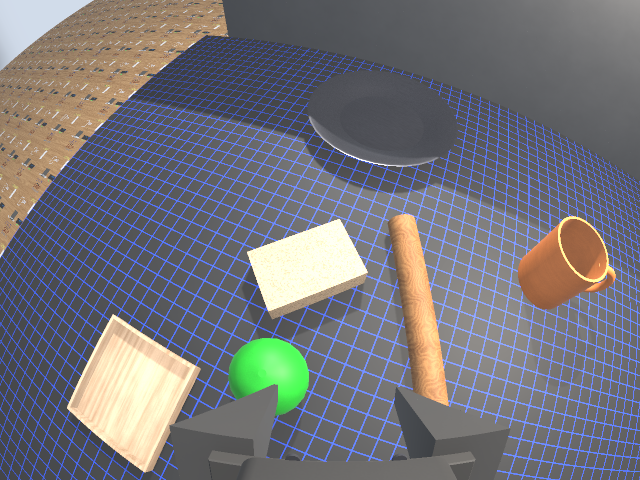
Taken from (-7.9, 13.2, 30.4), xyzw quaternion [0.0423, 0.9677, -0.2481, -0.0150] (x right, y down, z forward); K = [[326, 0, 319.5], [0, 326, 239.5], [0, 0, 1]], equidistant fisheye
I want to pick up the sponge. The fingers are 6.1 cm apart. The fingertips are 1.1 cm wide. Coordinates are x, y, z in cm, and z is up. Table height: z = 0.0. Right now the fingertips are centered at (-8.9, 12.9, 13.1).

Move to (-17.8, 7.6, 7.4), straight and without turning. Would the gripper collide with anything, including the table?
No.
